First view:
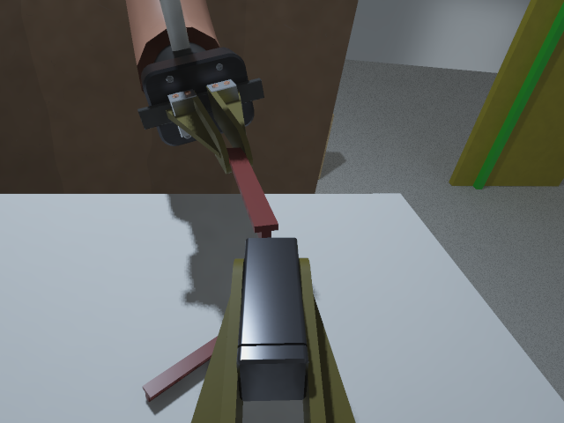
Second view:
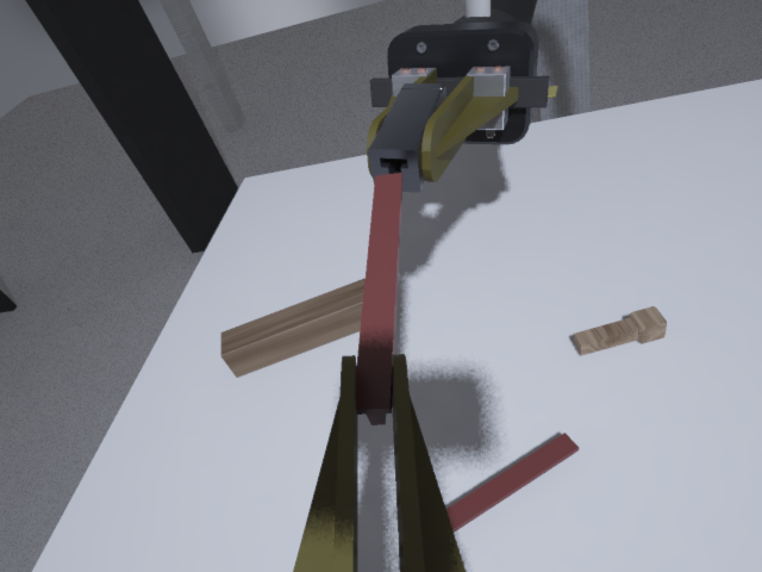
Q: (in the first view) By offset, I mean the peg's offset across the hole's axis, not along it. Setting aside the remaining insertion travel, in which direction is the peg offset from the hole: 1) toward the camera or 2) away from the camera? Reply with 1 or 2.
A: 1
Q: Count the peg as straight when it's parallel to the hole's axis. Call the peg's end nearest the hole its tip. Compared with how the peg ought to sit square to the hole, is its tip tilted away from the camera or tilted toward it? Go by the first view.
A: Toward it
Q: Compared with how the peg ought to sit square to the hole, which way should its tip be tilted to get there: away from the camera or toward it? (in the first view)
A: Away from the camera
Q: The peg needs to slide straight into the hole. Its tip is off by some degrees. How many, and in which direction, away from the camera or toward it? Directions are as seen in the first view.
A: 6 degrees, toward the camera.
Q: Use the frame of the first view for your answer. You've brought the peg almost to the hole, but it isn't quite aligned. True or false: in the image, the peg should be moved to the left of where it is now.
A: False
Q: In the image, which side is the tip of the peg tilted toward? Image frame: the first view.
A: Right
